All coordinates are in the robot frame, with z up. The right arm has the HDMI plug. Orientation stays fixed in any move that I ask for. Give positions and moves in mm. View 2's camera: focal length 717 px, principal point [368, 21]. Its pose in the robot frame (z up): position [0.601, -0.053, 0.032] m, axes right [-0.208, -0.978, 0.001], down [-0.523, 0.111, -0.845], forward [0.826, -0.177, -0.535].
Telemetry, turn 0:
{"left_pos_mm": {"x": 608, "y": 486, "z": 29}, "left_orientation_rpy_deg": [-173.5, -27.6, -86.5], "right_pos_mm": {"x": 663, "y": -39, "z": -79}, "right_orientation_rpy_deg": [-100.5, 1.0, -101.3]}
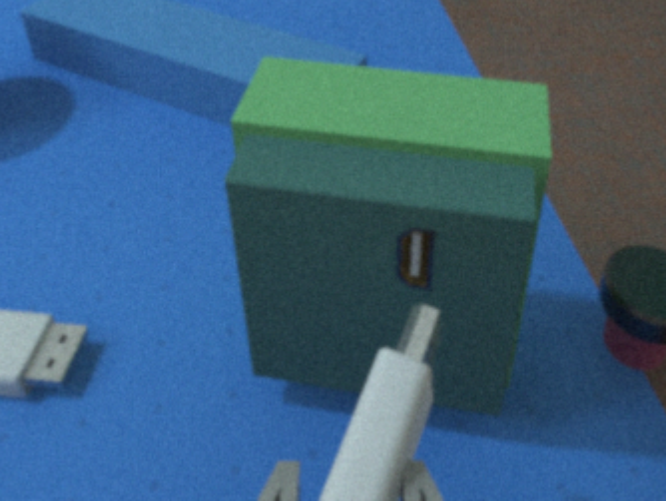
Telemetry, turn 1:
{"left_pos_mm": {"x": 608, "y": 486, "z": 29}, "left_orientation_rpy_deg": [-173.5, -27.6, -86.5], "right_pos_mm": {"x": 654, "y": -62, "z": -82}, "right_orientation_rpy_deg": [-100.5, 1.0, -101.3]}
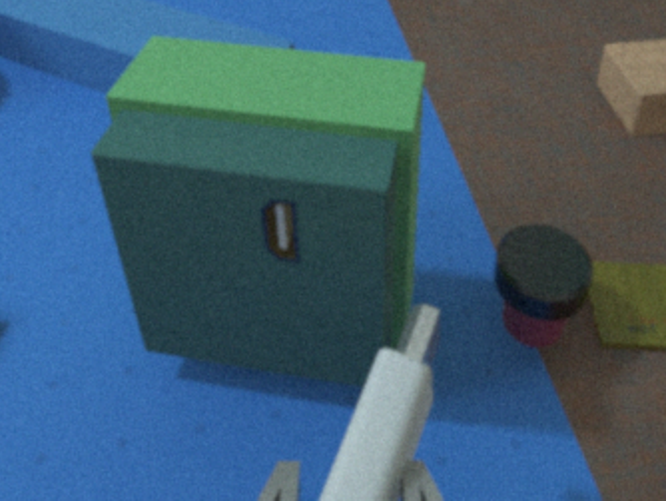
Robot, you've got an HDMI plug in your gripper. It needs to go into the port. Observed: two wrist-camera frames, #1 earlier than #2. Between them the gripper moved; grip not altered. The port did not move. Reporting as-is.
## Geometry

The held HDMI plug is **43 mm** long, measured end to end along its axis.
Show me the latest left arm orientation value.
[-173.5, -27.6, -86.5]

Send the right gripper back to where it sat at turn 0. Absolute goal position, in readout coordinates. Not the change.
{"x": 663, "y": -39, "z": -79}

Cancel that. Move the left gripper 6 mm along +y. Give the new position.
{"x": 608, "y": 492, "z": 29}
